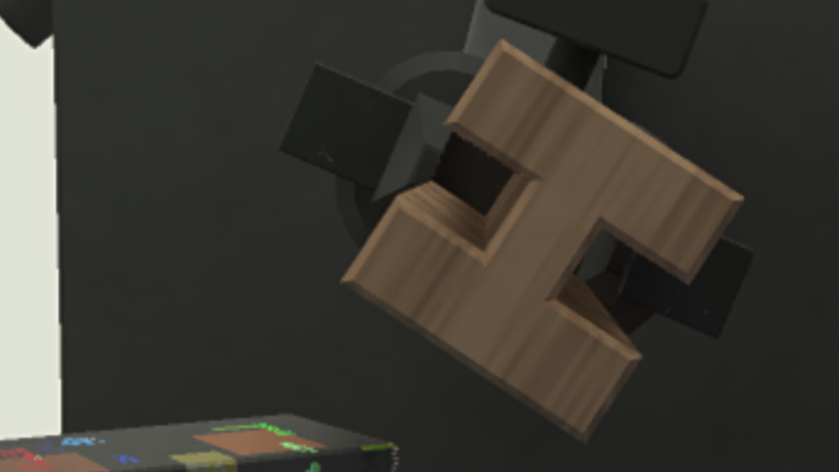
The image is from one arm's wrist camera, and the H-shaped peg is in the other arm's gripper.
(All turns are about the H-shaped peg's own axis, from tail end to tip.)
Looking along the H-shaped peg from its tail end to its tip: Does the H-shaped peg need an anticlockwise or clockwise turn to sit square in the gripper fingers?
clockwise
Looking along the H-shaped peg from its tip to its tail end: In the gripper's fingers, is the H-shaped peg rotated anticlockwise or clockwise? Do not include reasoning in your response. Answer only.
clockwise
